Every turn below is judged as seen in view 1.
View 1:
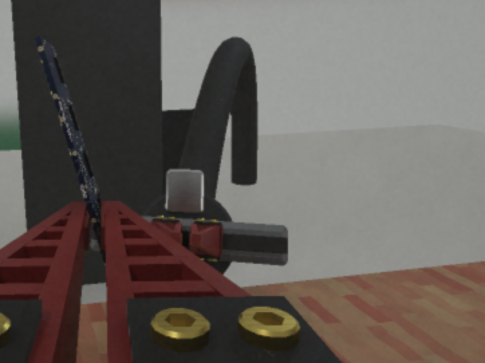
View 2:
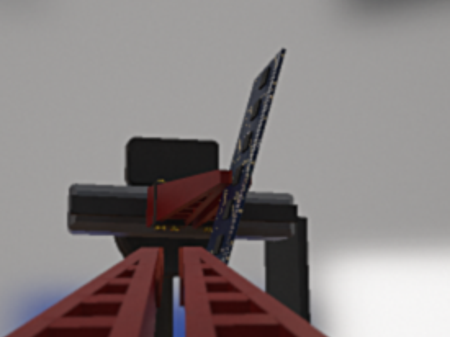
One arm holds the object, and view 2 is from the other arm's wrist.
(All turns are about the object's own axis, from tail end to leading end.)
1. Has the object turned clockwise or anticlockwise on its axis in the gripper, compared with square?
anticlockwise

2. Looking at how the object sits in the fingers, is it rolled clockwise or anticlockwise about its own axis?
anticlockwise
